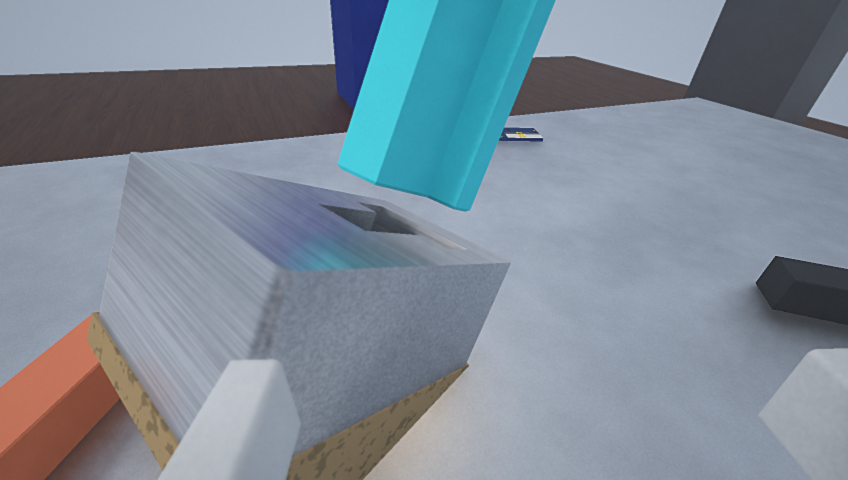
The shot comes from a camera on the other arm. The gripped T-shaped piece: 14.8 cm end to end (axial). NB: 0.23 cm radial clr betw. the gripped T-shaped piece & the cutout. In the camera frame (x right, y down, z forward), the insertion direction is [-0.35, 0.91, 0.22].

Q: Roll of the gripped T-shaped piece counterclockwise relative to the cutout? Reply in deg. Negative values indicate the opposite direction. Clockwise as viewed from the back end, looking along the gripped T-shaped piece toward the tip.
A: 0
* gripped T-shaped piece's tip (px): x=395, y=186
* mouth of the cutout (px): x=386, y=222
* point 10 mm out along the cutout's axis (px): x=396, y=194
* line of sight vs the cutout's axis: 80°
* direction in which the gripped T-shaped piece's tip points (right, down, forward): [-0.35, 0.91, 0.21]
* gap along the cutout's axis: 12 mm
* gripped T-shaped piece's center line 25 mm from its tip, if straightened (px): x=421, y=113
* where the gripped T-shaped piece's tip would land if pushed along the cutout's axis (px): x=383, y=220
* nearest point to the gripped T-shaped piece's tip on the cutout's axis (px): x=399, y=188
